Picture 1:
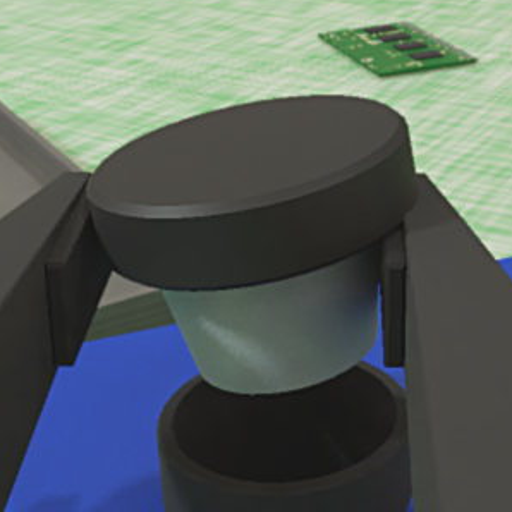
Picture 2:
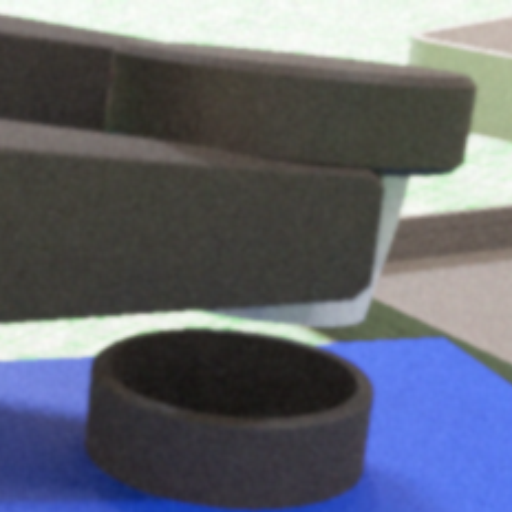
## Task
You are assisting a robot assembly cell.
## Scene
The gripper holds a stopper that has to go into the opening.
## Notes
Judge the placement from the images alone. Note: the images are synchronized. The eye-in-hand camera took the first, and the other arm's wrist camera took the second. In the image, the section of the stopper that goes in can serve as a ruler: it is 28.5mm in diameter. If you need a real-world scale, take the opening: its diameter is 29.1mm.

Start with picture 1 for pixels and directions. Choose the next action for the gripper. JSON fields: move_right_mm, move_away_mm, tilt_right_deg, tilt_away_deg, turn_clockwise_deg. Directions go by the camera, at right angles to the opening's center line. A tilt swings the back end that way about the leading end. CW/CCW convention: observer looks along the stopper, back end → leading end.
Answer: {"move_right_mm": -0.9, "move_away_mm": -2.2, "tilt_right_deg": 8, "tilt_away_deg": -3, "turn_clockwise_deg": 0}

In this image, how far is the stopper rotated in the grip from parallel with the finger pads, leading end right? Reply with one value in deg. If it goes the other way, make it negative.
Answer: +10.0

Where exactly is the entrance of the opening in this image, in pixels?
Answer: (285, 413)

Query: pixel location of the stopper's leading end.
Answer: (288, 344)

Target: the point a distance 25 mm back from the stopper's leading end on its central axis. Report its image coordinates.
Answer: (250, 164)

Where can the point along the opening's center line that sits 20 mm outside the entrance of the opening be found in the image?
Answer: (277, 273)

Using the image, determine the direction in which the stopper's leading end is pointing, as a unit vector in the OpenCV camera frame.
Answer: [0.17, 0.95, 0.28]

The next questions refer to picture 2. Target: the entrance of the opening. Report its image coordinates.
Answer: (231, 372)

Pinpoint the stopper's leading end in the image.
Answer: (260, 304)

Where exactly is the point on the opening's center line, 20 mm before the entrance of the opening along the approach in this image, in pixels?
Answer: (250, 205)

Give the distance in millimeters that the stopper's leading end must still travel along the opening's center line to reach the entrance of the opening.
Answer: 8.7 mm

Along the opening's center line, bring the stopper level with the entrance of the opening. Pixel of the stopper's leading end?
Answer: (251, 375)

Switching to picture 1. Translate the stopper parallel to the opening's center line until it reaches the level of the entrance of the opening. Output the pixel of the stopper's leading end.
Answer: (291, 403)
